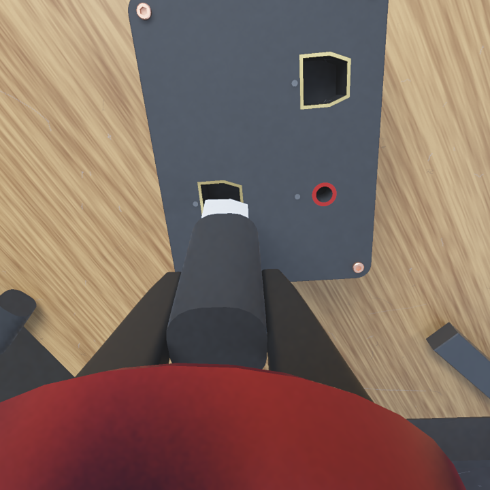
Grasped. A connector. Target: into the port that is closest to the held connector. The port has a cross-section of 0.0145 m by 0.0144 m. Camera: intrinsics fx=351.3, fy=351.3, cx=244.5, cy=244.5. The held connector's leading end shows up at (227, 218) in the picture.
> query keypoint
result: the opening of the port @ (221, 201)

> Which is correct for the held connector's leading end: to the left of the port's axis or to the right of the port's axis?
right

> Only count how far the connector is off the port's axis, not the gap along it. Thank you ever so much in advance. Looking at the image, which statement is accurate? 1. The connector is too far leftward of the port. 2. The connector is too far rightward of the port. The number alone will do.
2

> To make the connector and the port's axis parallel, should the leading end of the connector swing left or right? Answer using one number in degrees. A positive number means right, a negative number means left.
+4

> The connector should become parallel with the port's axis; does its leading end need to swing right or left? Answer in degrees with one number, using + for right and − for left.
+4

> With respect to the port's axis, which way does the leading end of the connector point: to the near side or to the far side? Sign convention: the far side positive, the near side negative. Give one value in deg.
-6

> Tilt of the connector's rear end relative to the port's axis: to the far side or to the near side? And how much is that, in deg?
far side, 6°
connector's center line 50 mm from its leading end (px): (219, 320)
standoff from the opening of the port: 17.5 mm
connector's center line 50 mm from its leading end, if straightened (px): (209, 297)
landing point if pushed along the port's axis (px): (231, 203)
